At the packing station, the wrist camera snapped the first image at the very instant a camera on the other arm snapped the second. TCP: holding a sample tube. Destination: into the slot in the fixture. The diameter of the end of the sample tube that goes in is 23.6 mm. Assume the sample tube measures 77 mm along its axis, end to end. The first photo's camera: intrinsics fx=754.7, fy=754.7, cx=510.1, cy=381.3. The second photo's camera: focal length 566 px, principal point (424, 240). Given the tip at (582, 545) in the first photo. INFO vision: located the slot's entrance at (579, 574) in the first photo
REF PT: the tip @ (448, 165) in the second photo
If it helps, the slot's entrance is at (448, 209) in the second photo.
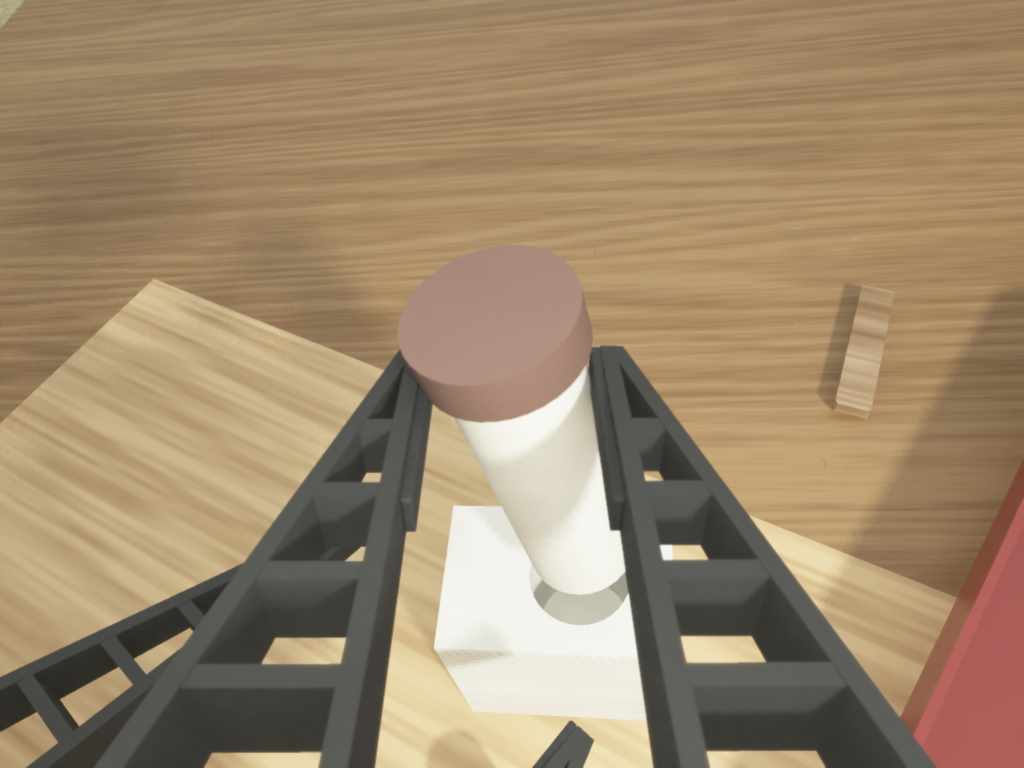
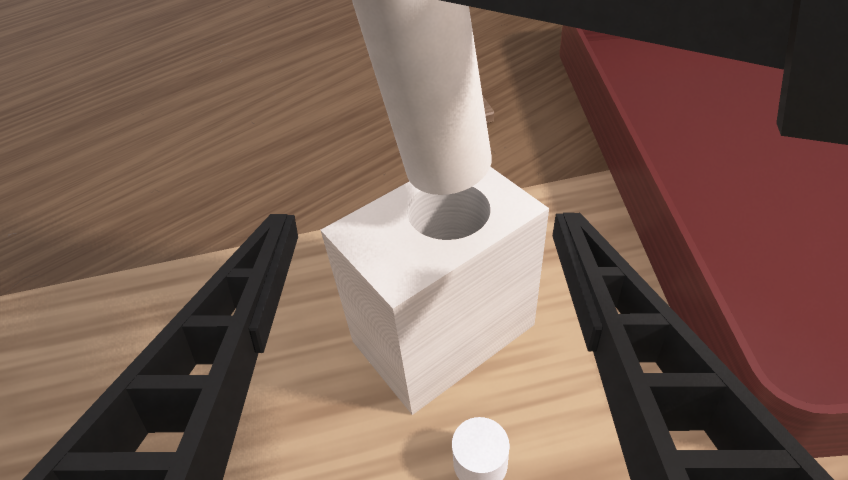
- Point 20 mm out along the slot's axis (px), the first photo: (575, 538)
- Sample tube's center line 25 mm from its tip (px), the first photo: (559, 488)
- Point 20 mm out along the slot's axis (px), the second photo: (445, 155)
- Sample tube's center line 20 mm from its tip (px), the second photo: (435, 107)
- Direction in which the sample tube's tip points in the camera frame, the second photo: [0.20, 0.63, 0.75]
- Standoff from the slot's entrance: 15.4 mm
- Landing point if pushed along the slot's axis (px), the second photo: (450, 206)
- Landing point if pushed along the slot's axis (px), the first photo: (584, 573)

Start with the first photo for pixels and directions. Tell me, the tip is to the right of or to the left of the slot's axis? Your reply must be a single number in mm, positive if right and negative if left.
1.3

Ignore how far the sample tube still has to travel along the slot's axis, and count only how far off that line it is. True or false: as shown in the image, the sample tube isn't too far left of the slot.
True

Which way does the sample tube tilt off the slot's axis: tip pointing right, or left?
Right

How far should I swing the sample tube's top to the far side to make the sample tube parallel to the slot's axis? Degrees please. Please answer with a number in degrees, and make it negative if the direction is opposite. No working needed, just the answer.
-3

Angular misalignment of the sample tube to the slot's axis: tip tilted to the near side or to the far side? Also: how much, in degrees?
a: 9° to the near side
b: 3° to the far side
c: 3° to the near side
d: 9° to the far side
c

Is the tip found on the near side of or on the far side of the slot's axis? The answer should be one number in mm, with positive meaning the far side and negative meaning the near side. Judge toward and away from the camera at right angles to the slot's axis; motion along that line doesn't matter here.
0.3
